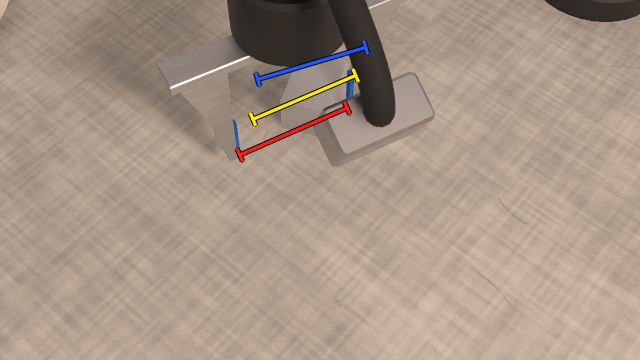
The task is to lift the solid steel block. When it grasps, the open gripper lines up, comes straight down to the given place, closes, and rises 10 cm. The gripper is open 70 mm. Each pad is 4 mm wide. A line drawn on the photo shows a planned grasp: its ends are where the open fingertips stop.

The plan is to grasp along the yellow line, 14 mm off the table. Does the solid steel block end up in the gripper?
Yes
